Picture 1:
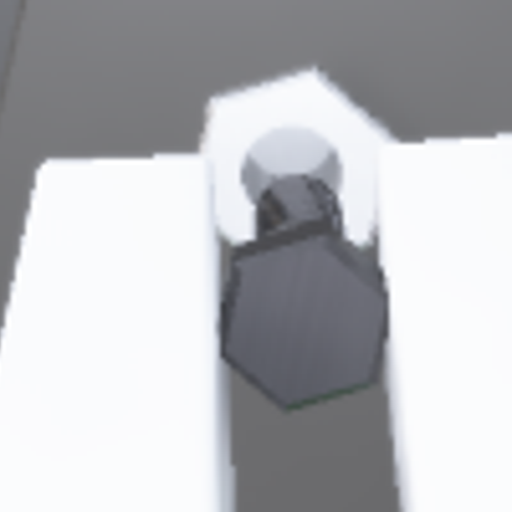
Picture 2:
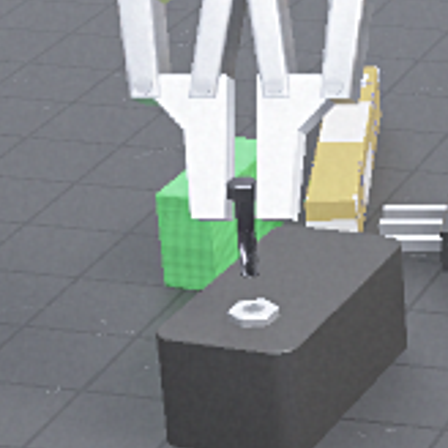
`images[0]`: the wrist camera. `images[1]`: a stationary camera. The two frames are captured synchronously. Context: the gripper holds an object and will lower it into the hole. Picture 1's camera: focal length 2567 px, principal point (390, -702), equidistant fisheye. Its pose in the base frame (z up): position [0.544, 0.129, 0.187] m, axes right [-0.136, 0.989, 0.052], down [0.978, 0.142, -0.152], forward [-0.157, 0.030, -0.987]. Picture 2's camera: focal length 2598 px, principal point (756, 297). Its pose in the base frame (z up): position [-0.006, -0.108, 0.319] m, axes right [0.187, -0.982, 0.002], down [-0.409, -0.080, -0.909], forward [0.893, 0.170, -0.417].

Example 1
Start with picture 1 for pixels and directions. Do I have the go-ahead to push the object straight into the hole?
Yes. It's lined up and straight, so push it straight in.
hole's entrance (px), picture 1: (292, 174)
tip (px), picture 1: (298, 214)
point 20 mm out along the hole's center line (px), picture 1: (297, 245)
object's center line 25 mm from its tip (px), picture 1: (305, 322)
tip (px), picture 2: (249, 274)
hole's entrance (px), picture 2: (253, 308)
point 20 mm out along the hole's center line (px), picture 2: (246, 237)
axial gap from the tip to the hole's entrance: 9.6 mm
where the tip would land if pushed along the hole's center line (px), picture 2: (252, 307)
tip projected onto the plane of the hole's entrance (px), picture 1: (295, 182)

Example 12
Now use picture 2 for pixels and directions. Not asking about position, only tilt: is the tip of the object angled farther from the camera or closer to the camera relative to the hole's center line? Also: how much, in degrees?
0 degrees
